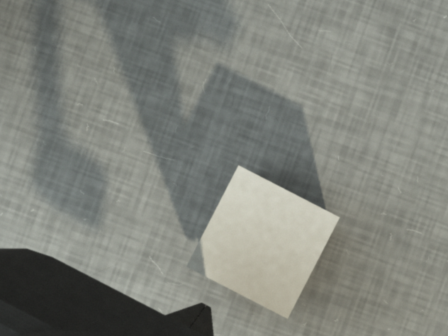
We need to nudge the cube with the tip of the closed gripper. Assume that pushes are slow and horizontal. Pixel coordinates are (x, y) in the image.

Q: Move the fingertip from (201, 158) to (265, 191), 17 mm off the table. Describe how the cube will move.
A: It slides, and turns clockwise by about 25° (seen from above).
